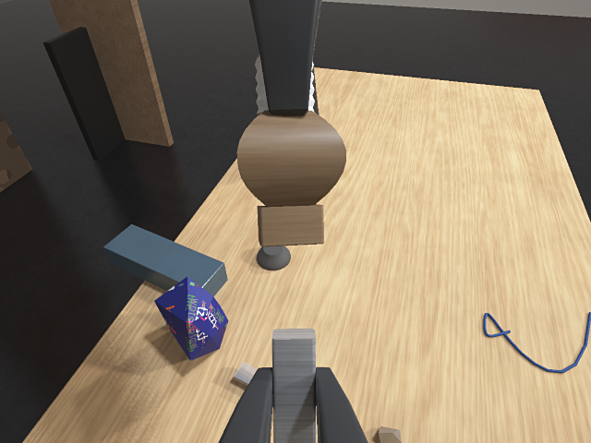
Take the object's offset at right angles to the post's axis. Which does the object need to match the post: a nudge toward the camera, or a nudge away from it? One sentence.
It needs a nudge toward the camera.
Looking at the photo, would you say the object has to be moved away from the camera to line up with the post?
No
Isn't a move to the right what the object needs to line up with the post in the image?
Yes
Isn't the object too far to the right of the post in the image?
No
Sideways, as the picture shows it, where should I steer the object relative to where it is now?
Further right
